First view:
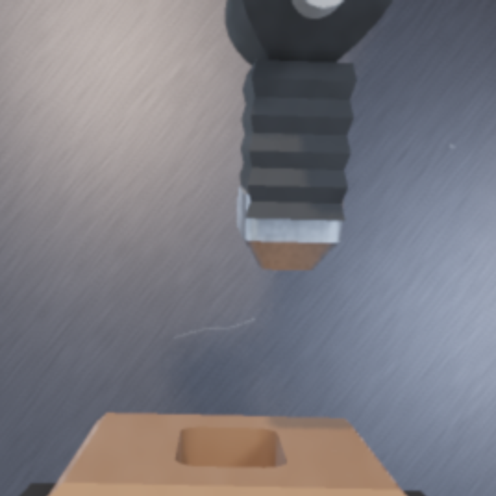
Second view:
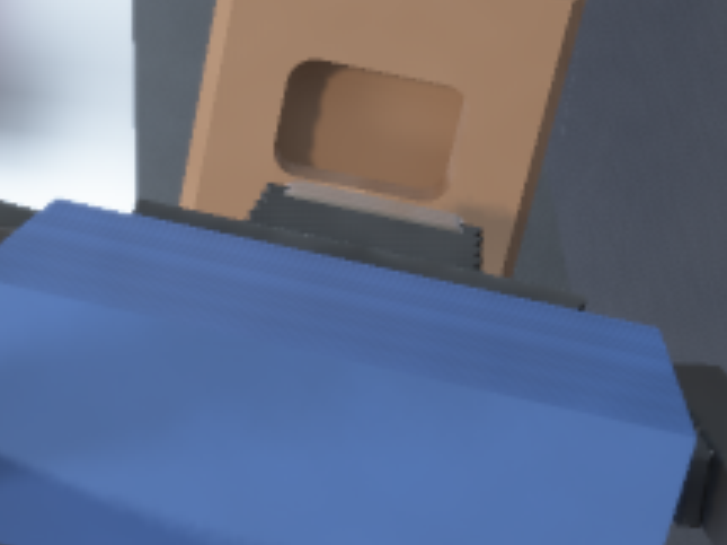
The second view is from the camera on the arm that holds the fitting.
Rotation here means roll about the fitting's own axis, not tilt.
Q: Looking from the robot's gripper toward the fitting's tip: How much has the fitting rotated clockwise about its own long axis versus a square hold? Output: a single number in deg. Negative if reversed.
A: 8
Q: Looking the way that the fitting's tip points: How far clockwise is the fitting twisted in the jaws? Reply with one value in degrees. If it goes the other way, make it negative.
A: 8
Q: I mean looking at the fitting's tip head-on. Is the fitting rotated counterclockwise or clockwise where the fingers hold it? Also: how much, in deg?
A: Counterclockwise, 8 degrees
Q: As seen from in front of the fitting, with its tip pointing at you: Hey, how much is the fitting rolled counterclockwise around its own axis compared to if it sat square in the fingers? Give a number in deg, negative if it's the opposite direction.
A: 8
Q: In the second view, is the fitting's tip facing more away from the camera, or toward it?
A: Away
